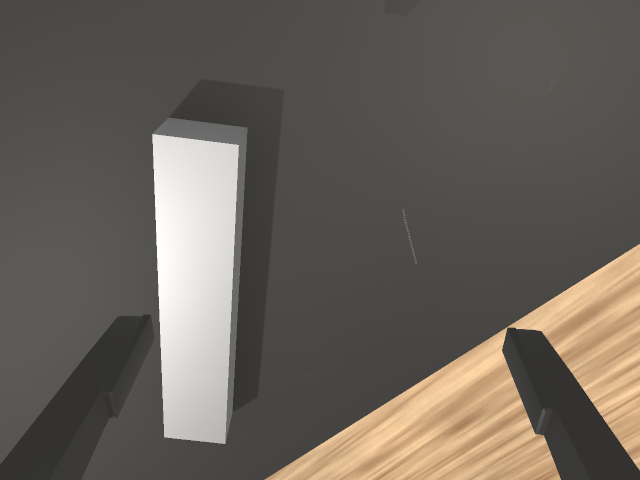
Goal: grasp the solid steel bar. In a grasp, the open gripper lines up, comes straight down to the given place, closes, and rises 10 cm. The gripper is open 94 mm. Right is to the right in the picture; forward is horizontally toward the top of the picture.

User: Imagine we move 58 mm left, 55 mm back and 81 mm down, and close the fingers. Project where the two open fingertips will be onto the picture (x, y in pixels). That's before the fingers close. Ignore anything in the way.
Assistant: (101, 306) and (306, 313)

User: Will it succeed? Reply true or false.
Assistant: true

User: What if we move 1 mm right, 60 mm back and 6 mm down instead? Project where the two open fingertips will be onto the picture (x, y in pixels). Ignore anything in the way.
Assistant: (188, 456) and (469, 467)

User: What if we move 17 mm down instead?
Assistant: (171, 289) and (488, 300)
